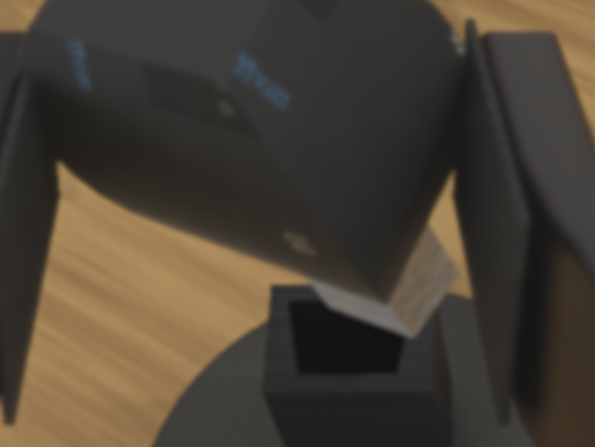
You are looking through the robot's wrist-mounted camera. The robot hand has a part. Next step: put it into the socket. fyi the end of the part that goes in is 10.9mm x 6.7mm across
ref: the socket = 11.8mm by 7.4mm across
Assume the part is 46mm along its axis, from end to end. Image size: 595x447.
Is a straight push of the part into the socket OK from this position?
Not yet. Tilt the part's upper end 12° right, pivoting on its tip. Turn it 26° counterclockwise, as seen from its upper end. Move the part 4.5 mm left and 1.6 mm farther from the camera. Then push it straight in.
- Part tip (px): (389, 290)
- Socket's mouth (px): (348, 336)
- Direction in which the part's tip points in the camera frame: [0.37, 0.54, 0.76]
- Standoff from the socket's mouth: 9.2 mm
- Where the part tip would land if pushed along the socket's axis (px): (400, 339)
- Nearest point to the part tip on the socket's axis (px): (334, 288)
